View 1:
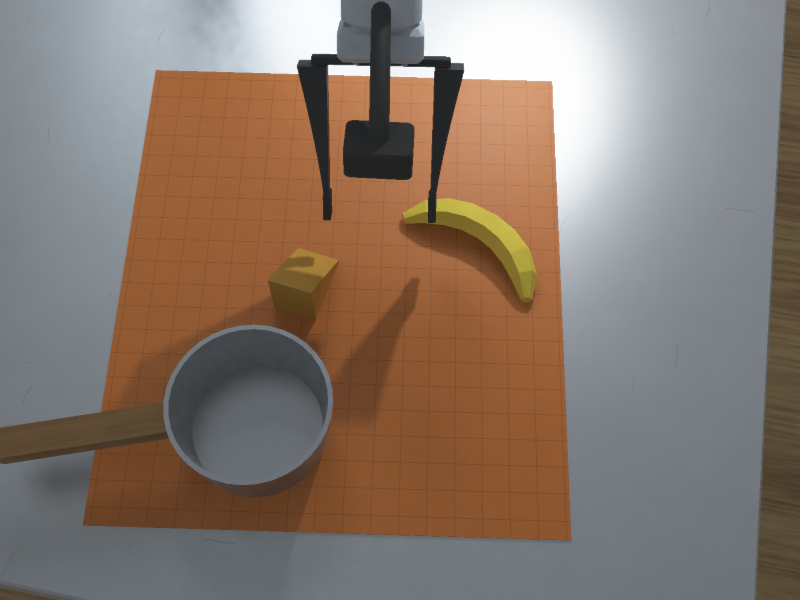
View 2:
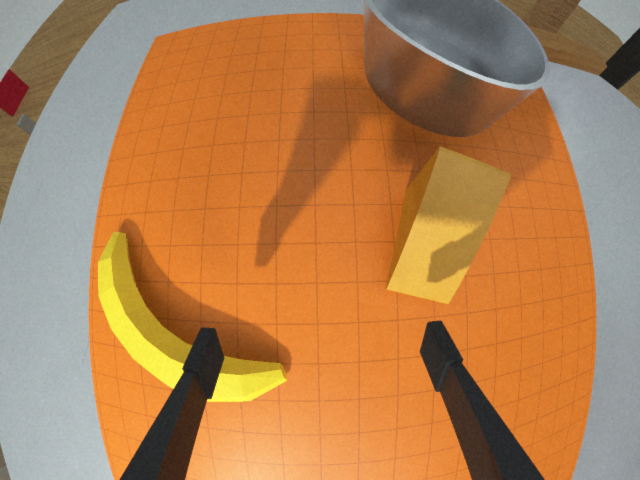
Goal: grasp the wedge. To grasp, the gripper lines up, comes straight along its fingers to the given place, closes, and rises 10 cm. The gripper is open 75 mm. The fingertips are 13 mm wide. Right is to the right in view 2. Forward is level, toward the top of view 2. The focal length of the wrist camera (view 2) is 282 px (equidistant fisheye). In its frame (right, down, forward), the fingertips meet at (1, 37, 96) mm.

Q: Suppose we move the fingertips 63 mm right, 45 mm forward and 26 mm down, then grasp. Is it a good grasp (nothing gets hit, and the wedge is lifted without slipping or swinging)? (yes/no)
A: yes
